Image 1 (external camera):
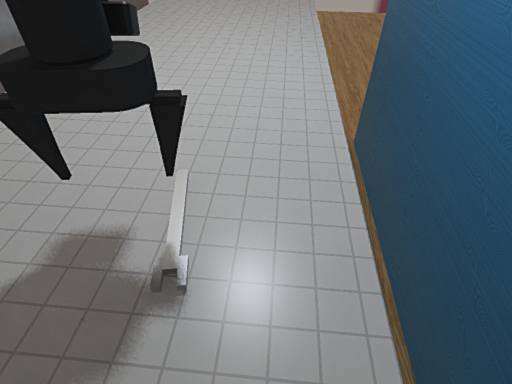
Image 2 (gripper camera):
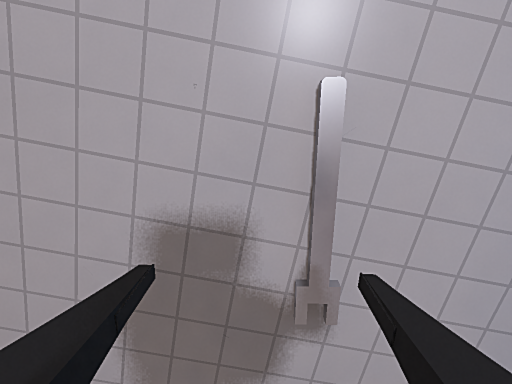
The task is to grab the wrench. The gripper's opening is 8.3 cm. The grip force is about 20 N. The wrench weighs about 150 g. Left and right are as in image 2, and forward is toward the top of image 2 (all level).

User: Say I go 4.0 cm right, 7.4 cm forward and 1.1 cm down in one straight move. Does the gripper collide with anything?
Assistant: No
